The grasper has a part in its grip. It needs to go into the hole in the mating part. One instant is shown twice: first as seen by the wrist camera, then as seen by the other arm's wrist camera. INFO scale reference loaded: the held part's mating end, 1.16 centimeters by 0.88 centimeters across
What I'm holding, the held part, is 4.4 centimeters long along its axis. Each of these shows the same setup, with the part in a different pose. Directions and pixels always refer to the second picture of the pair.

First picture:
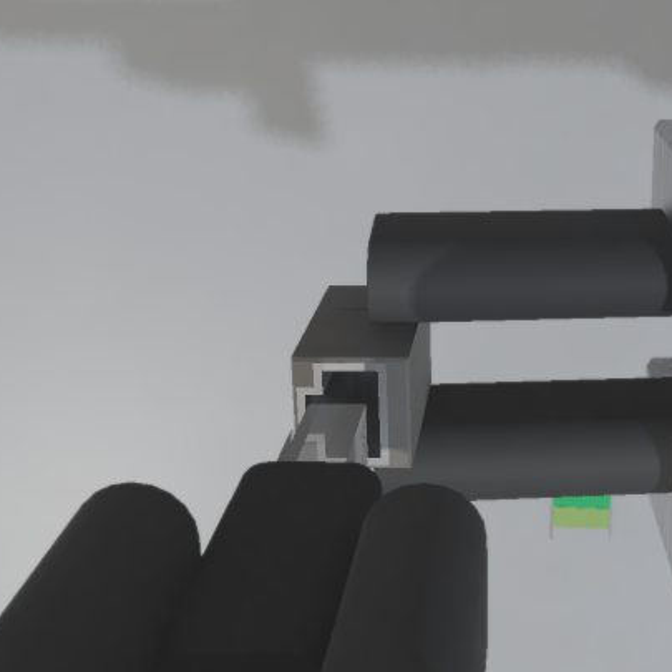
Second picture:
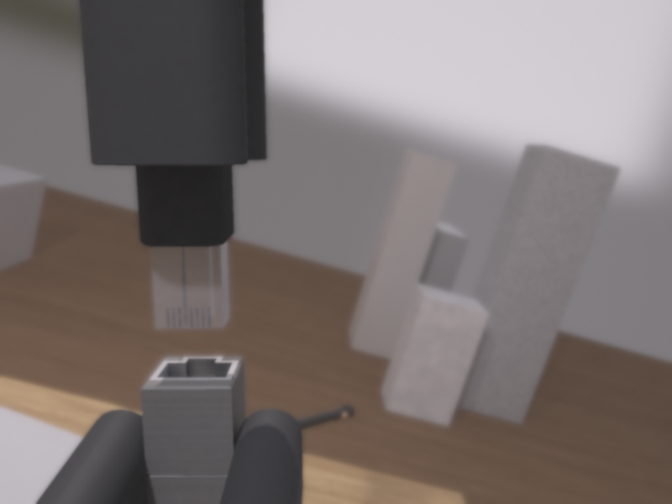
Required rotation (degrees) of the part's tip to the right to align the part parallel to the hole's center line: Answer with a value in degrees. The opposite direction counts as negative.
0

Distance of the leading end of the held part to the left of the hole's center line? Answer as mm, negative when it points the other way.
0.0

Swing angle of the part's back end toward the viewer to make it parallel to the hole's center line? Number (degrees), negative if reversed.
0

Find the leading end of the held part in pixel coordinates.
(193,324)

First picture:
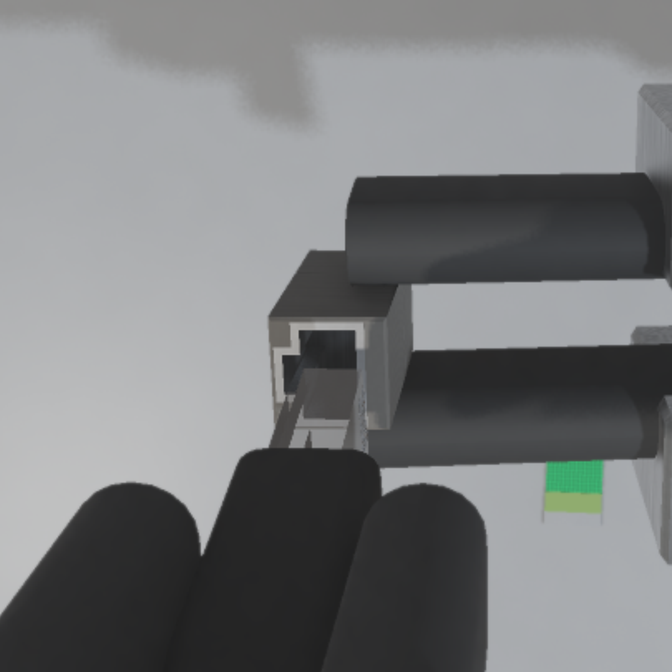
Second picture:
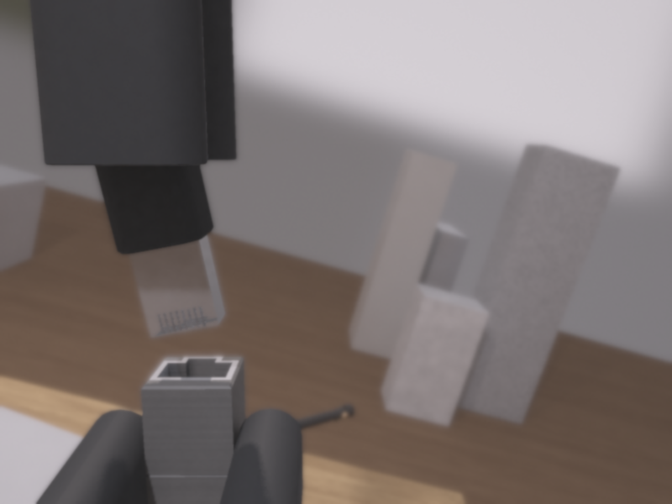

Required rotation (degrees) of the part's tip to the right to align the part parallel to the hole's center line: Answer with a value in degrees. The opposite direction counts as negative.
-10

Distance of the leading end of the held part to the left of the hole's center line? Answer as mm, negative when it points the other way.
0.7

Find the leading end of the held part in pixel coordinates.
(189,327)

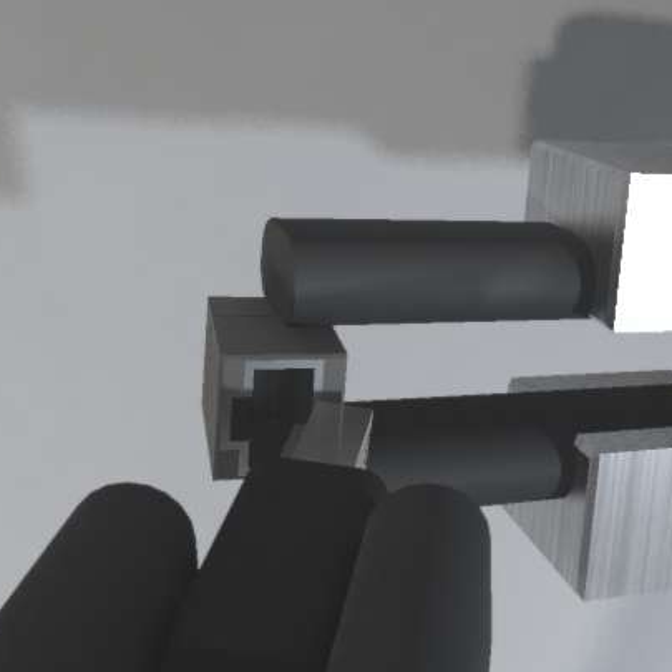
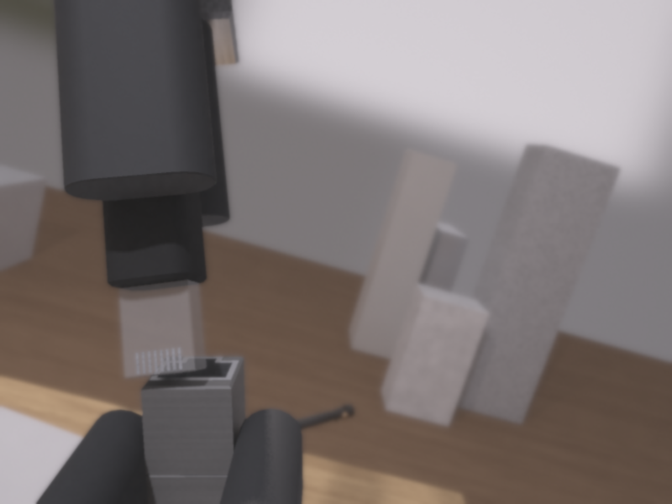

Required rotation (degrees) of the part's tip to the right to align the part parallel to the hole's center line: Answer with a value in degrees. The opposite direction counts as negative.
-2

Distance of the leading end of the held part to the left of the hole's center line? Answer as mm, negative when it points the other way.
4.8

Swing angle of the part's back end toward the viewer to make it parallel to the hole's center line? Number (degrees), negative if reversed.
20

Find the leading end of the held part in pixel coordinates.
(166,373)

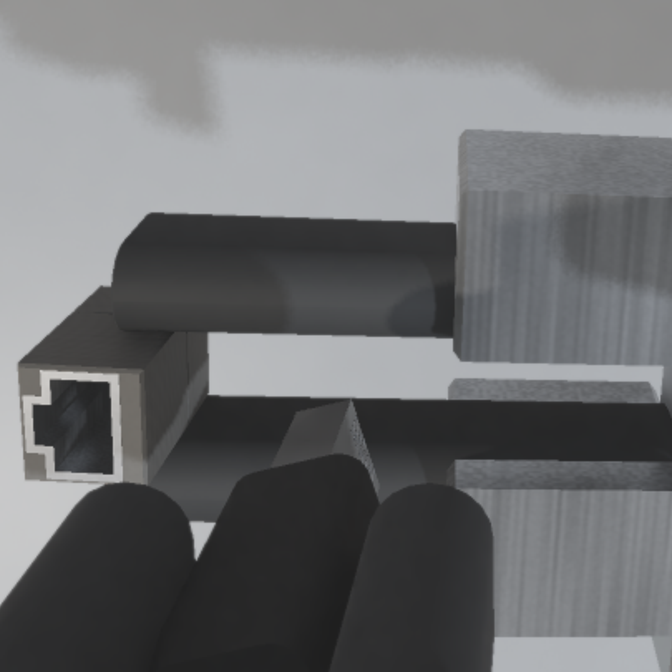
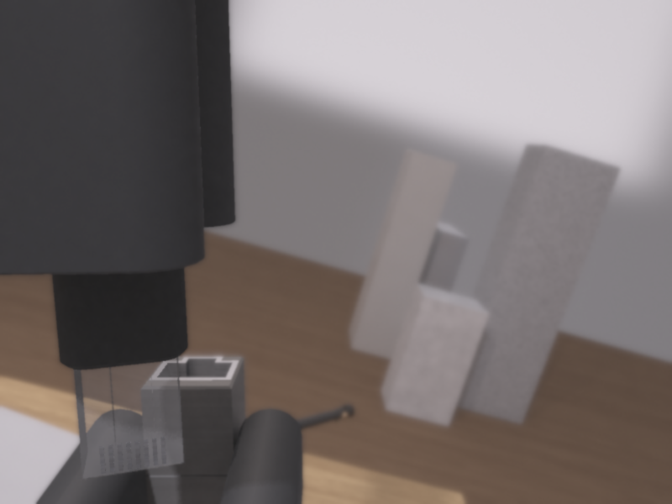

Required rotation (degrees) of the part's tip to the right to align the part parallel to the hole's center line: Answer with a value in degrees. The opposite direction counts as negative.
0

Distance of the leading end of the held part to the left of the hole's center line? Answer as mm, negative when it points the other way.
9.3

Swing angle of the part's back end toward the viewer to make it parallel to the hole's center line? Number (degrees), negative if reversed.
0

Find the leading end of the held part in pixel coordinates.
(135,458)
